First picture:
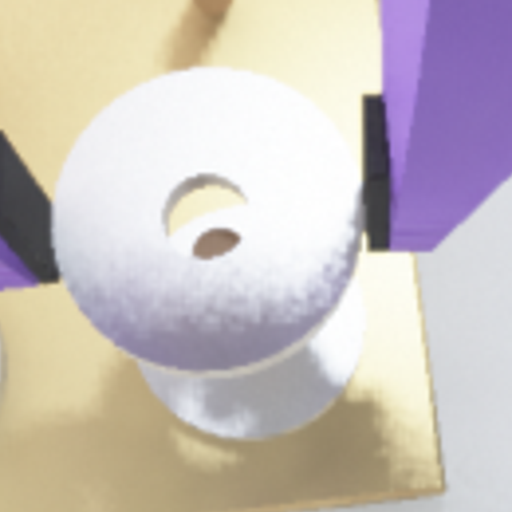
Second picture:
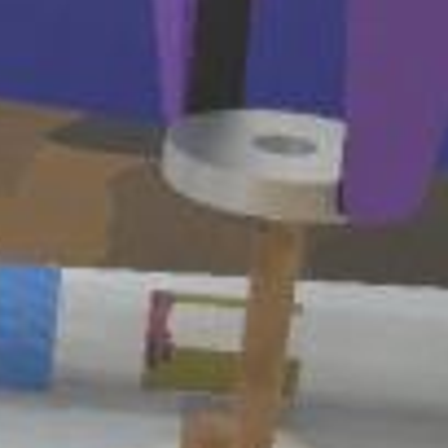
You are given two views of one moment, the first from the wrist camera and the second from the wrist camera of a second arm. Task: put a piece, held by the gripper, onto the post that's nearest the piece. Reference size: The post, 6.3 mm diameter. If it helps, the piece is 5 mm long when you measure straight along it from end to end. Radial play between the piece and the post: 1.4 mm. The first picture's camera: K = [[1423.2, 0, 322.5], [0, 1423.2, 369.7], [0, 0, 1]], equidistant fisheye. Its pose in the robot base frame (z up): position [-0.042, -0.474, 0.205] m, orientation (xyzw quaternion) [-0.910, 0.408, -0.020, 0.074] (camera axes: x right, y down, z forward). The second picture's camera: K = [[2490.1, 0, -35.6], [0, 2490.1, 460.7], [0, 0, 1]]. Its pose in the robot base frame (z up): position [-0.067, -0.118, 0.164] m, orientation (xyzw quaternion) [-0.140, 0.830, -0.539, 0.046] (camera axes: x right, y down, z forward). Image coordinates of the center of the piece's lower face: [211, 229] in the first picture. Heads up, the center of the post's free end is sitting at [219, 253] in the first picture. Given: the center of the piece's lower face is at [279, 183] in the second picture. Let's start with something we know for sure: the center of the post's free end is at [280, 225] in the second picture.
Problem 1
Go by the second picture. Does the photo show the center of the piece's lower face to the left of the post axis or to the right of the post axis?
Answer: left
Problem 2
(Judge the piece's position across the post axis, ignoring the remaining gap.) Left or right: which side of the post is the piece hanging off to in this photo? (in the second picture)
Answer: left
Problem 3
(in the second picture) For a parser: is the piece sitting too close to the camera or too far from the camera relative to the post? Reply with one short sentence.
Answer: It is too close to the camera.
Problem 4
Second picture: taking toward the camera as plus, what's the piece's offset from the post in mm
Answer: +0.8 mm
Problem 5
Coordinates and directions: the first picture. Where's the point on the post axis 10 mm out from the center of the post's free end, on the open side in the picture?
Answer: [209, 230]
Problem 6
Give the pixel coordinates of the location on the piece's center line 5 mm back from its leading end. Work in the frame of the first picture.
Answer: [206, 216]
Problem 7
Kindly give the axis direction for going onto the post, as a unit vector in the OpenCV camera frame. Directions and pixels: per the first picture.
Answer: [0.02, 0.15, 0.99]
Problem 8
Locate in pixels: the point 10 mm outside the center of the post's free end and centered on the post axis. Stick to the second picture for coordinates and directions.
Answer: [289, 155]
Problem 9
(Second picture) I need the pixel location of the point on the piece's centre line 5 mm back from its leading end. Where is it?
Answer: [284, 147]
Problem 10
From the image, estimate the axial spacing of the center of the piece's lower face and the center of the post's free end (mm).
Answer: 6.2 mm
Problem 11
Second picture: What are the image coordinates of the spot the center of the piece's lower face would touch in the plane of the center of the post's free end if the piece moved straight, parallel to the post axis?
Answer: [273, 227]
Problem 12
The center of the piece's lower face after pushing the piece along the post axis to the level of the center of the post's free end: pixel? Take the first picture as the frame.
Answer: [217, 243]
